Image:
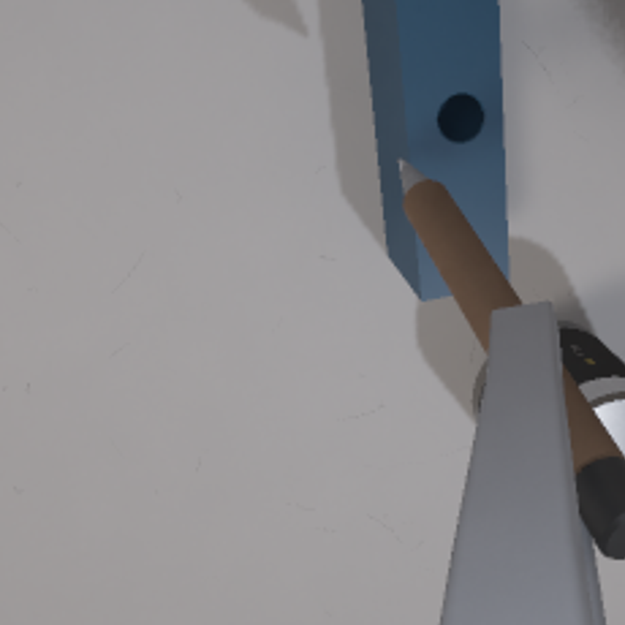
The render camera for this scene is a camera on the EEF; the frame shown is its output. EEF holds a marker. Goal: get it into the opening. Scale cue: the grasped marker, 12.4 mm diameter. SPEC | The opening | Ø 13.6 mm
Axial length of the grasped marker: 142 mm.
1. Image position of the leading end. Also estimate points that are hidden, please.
(400, 160)
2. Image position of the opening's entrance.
(461, 118)
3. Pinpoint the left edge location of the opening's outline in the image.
(438, 120)
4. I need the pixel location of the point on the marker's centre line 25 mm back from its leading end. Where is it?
(427, 203)
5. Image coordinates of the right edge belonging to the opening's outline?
(484, 115)
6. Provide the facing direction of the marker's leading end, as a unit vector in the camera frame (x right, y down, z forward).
[-0.39, -0.57, 0.73]
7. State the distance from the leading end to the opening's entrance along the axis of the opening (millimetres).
2.2
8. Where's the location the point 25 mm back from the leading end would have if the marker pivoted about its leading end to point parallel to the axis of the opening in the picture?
(427, 186)
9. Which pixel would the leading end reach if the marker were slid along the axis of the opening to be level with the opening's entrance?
(398, 158)
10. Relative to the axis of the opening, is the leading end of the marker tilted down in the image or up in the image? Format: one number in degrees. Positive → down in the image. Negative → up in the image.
-10.5
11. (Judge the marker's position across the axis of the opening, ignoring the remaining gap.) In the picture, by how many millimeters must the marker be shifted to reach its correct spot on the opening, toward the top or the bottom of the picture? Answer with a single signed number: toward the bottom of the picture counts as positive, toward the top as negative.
-9.2 mm
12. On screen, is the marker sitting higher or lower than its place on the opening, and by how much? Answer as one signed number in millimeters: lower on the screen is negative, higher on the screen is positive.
-9.2 mm
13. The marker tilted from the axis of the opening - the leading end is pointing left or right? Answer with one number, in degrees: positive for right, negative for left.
0.5
